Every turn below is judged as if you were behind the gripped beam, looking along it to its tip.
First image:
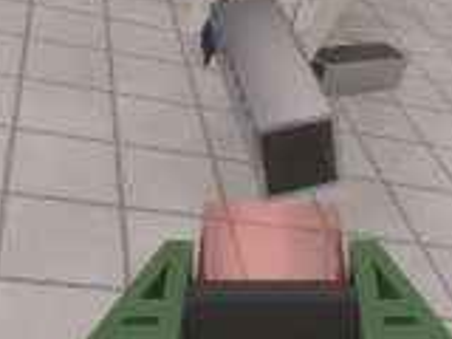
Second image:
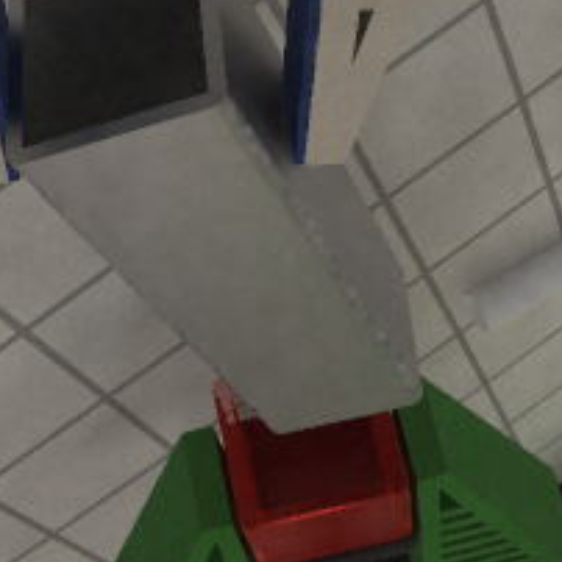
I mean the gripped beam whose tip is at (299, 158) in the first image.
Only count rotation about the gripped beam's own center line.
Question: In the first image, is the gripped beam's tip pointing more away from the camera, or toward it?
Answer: Toward
